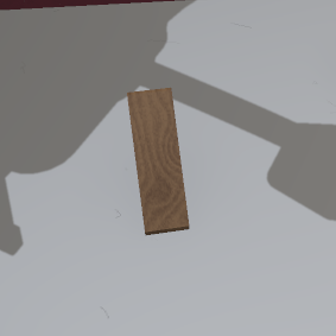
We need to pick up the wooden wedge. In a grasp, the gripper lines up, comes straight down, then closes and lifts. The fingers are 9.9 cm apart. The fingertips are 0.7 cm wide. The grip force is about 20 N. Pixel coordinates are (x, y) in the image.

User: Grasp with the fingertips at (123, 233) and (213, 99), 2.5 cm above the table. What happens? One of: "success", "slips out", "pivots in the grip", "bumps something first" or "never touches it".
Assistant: slips out
